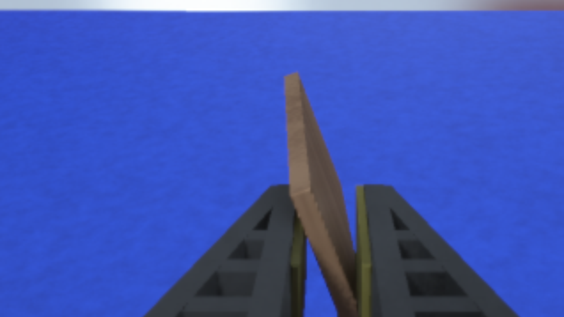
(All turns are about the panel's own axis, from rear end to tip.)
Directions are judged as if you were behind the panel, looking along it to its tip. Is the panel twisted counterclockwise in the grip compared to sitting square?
yes
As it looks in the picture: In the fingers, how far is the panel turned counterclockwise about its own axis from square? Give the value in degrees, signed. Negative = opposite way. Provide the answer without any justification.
20
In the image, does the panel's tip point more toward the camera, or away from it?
away
